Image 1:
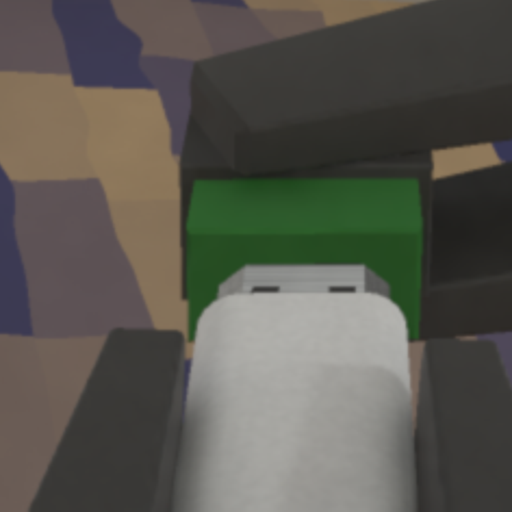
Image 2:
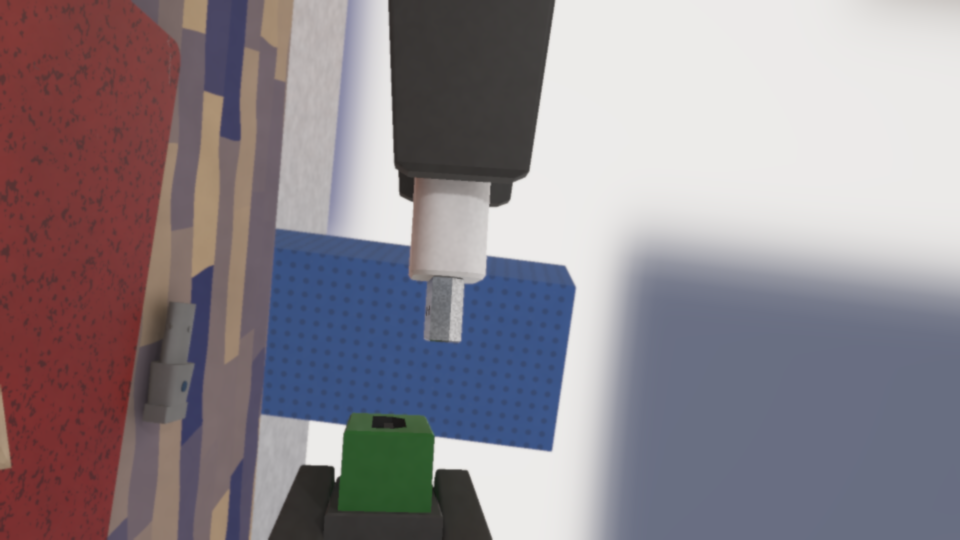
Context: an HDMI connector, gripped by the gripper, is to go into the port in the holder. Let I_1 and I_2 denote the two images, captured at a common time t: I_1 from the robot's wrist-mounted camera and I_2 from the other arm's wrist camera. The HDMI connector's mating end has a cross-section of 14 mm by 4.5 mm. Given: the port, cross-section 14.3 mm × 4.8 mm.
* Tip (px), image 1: (304, 288)
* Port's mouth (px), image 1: (304, 287)
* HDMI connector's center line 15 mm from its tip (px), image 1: (300, 391)
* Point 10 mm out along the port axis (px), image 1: (302, 347)
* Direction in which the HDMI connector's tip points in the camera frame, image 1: [-0.09, -0.31, 0.94]
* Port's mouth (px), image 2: (389, 422)
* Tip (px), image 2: (441, 341)
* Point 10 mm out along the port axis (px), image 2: (393, 351)
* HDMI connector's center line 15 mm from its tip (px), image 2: (447, 238)
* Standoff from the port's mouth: 11.8 mm
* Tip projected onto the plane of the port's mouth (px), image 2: (437, 424)
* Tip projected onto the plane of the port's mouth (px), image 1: (307, 220)
